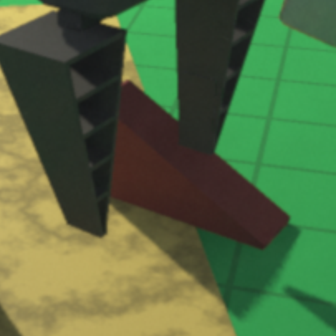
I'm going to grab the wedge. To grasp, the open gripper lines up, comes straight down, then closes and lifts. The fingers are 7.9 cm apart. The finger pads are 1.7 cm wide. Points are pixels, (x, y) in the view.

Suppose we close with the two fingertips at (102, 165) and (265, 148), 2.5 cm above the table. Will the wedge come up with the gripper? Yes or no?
No
